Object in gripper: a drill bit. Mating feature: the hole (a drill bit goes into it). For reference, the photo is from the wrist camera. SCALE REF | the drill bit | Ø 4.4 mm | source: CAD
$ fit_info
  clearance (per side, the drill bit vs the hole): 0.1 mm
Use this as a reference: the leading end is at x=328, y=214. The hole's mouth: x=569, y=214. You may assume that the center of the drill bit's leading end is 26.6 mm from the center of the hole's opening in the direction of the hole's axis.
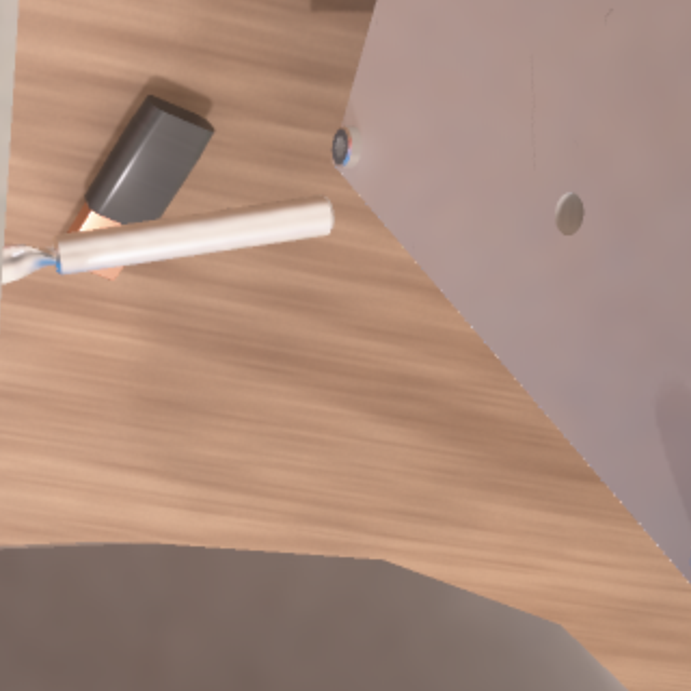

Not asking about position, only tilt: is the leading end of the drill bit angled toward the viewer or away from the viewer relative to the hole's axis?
Toward
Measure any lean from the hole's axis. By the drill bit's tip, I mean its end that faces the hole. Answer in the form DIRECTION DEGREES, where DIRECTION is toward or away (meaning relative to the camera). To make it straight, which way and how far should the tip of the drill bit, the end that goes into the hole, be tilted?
away 6.3
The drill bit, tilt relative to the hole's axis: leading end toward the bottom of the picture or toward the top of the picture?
Up
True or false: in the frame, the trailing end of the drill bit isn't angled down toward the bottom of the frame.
False
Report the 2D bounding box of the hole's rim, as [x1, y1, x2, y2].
[555, 192, 583, 235]
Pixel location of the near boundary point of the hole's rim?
x=583, y=214
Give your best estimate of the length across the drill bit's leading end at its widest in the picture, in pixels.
33 px
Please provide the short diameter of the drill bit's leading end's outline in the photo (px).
11 px
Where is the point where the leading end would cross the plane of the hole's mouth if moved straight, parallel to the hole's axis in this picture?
x=569, y=214
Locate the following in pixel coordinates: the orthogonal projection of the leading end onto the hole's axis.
x=328, y=214
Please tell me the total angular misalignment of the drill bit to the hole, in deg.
10.7 deg
